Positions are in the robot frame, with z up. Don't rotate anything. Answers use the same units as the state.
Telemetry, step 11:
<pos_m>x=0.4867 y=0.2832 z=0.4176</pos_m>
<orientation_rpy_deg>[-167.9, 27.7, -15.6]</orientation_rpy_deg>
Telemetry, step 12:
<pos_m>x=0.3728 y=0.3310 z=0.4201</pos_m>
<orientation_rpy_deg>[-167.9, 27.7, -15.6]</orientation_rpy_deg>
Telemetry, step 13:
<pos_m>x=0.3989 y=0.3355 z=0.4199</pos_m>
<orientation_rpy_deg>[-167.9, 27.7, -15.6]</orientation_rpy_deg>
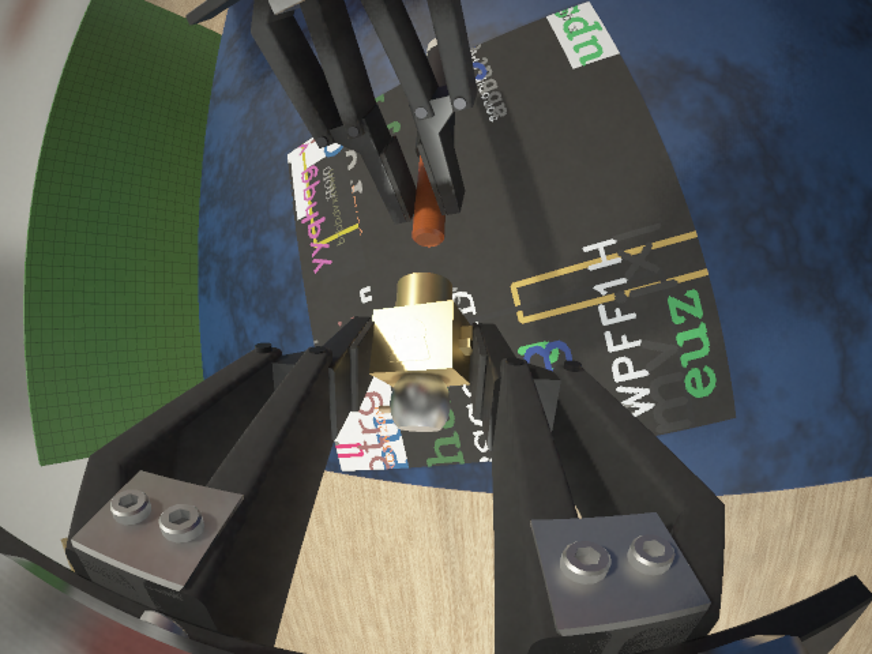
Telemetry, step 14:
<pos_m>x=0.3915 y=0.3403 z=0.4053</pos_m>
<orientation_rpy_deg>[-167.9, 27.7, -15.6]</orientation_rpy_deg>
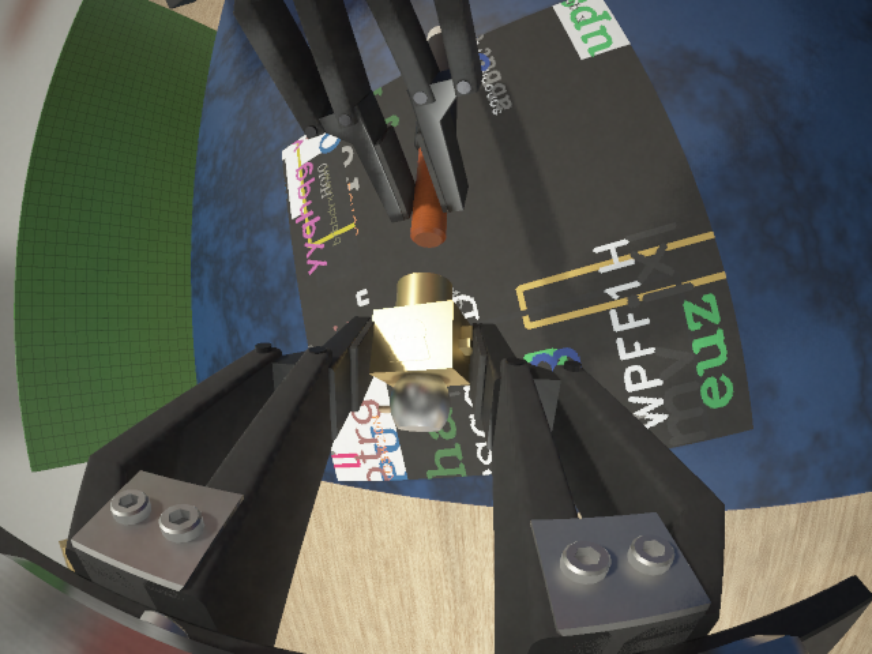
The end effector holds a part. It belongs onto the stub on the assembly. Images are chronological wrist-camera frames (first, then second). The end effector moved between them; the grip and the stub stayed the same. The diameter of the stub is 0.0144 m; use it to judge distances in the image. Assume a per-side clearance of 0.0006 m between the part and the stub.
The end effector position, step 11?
x=0.4867 y=0.2832 z=0.4176
